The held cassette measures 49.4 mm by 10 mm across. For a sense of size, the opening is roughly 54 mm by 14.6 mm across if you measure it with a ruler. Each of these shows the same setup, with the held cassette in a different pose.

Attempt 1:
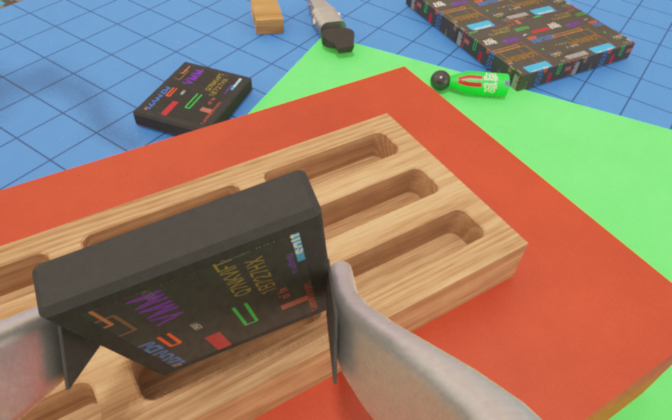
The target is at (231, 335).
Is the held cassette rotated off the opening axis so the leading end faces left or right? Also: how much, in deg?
right, 9°
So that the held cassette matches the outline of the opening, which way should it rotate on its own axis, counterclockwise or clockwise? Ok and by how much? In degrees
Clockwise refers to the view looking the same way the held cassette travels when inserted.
counterclockwise, 10°
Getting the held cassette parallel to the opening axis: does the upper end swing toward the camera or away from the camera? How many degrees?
away, 17°
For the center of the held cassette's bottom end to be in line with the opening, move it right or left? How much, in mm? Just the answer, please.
left, 4 mm
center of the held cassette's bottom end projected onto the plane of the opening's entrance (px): (246, 335)

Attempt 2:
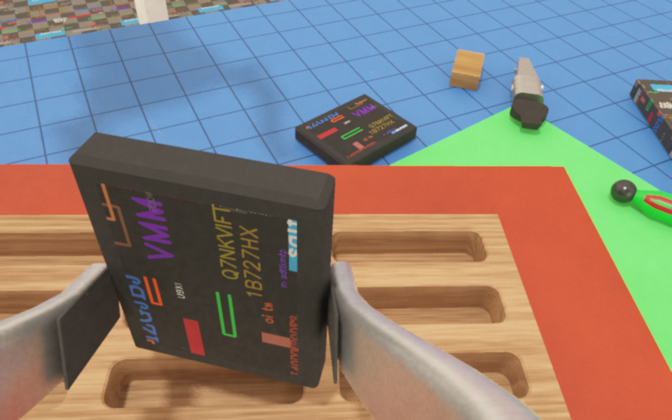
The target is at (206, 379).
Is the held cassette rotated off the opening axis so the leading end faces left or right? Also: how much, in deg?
left, 1°
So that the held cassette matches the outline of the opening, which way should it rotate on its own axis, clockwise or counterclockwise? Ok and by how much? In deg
counterclockwise, 16°
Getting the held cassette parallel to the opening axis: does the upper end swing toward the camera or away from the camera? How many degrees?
toward, 2°
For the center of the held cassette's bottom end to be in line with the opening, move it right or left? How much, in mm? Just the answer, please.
left, 8 mm
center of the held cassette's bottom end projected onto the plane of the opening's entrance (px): (234, 379)

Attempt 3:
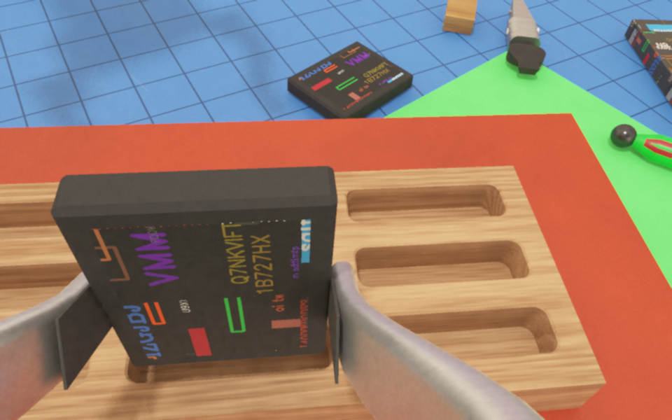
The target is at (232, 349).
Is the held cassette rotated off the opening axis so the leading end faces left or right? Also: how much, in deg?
0°
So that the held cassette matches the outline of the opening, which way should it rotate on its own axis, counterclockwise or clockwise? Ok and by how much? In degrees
0°
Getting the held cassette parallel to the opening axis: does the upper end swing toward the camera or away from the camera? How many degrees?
0°
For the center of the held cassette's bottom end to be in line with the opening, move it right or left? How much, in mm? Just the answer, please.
0 mm
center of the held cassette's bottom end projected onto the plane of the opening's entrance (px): (232, 349)

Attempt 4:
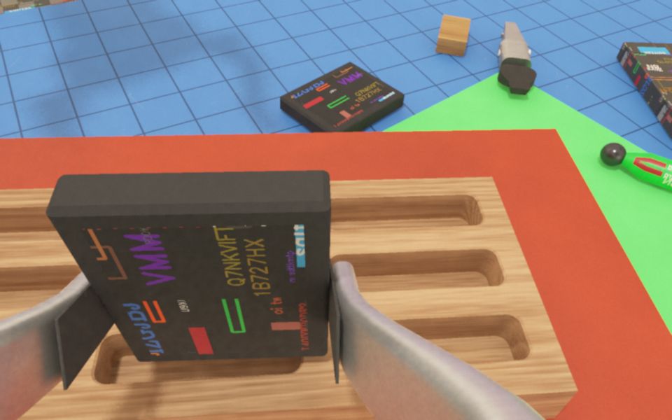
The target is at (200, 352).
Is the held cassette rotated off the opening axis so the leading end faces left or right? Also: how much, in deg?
right, 3°
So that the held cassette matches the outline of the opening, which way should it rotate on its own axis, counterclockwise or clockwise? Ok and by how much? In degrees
counterclockwise, 2°
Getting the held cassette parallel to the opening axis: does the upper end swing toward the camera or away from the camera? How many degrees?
away, 3°
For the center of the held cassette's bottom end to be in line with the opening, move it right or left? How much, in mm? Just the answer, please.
left, 9 mm
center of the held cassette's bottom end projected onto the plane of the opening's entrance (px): (235, 350)

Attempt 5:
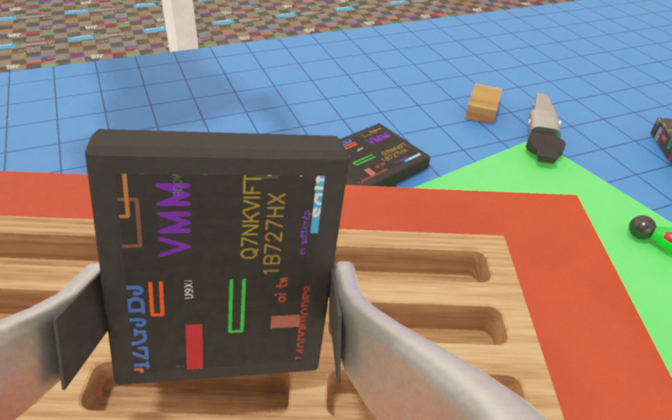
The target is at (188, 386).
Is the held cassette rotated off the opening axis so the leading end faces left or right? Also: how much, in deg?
left, 7°
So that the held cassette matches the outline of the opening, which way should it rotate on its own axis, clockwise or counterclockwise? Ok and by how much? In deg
clockwise, 11°
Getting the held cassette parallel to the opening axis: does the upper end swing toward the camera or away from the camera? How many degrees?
toward, 7°
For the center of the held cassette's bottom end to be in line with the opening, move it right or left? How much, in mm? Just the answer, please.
left, 9 mm
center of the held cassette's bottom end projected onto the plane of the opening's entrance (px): (223, 389)

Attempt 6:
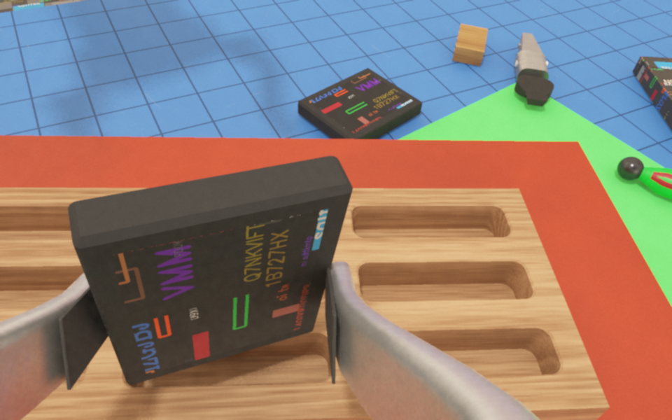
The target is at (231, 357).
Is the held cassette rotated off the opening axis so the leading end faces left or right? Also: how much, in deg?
left, 4°
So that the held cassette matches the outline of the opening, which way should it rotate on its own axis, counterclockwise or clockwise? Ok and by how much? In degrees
clockwise, 18°
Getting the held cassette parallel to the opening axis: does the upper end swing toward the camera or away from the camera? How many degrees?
away, 6°
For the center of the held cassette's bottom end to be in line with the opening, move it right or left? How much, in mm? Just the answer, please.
right, 2 mm
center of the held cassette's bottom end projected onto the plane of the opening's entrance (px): (222, 348)

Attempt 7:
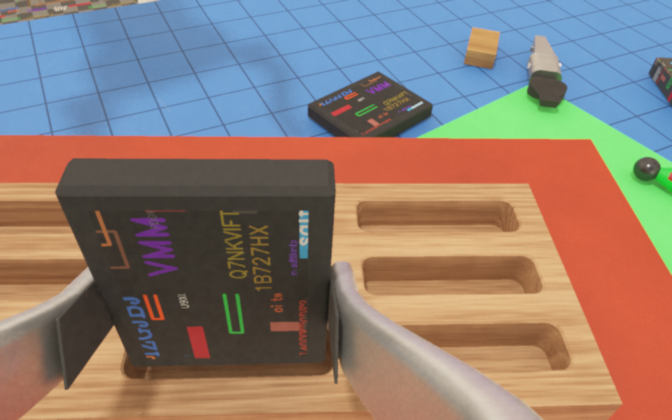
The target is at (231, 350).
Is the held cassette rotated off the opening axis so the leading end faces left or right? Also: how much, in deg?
0°
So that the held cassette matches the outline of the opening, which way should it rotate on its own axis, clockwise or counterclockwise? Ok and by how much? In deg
0°
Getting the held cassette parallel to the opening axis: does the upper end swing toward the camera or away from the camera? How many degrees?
0°
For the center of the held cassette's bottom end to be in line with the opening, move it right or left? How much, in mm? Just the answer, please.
0 mm
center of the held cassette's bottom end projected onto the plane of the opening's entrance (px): (231, 350)

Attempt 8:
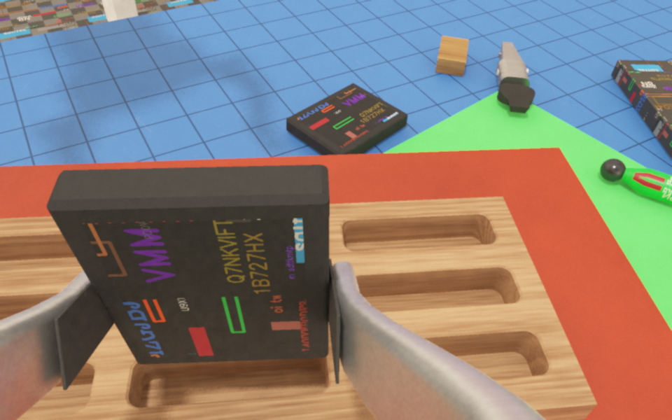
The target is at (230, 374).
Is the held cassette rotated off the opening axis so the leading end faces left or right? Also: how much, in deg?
right, 3°
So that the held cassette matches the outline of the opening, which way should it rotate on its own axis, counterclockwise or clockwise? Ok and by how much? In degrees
counterclockwise, 3°
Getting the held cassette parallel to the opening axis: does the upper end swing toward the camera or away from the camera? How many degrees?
away, 3°
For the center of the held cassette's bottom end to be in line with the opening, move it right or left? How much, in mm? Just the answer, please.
left, 2 mm
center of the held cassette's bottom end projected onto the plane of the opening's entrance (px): (238, 366)
